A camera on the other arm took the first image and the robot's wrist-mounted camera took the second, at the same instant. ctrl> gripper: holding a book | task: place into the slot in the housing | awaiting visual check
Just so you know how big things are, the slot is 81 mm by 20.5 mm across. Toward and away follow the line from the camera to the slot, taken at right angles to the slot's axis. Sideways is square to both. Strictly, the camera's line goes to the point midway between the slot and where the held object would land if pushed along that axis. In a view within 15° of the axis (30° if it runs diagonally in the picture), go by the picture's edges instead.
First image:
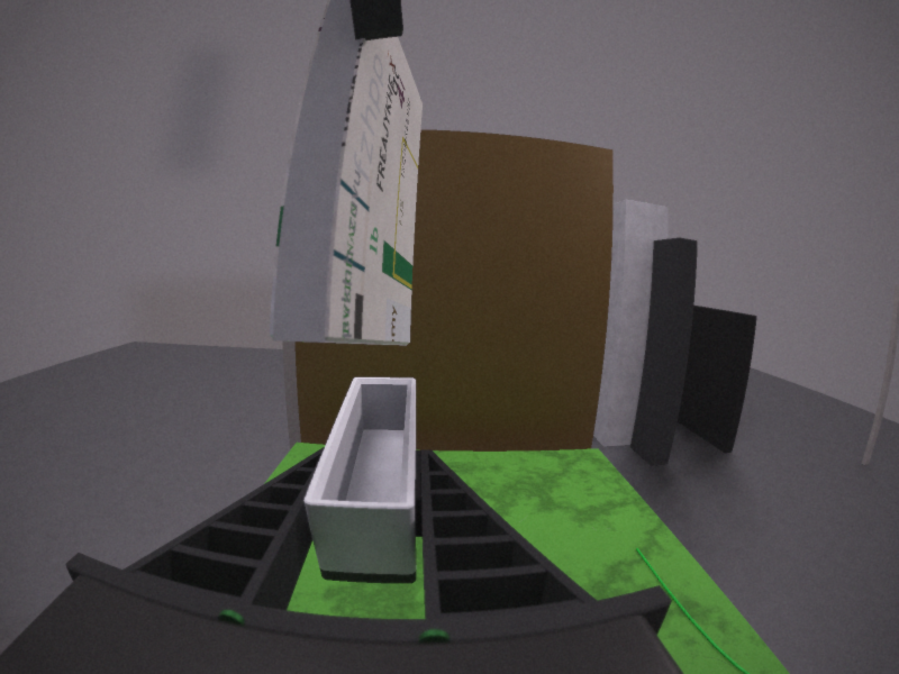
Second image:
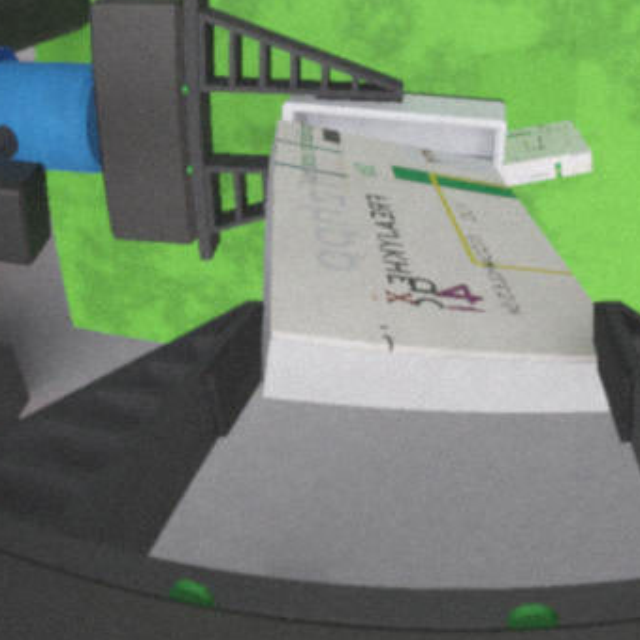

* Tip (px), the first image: (357, 343)
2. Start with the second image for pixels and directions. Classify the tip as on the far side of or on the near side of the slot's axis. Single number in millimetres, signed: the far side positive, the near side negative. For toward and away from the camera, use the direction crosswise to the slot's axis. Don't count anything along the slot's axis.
-4.8
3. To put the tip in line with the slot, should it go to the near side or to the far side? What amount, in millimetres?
Far side, 4.8 mm
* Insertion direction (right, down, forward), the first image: [-0.04, 0.97, 0.26]
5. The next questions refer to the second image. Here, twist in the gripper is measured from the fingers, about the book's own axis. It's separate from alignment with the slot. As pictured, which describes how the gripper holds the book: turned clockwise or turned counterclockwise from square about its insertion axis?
It's held turned clockwise from square.
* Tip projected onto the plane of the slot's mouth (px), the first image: (361, 421)
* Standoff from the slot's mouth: 28.0 mm
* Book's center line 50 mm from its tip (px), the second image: (405, 230)
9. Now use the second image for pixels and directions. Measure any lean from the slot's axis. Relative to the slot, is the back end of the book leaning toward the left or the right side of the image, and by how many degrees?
Toward the right side, 16 degrees
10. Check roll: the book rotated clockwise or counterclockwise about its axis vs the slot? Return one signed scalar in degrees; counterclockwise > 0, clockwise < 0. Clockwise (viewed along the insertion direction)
-13
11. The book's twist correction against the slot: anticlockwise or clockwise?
The twist correction is anticlockwise.
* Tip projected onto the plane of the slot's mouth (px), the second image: (393, 134)
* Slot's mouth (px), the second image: (390, 145)
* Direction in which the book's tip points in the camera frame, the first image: [-0.03, 1.00, -0.03]
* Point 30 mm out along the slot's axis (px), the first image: (371, 338)
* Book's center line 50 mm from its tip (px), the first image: (366, 195)
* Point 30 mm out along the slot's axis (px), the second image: (377, 175)
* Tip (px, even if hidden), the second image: (382, 161)
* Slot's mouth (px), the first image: (374, 423)
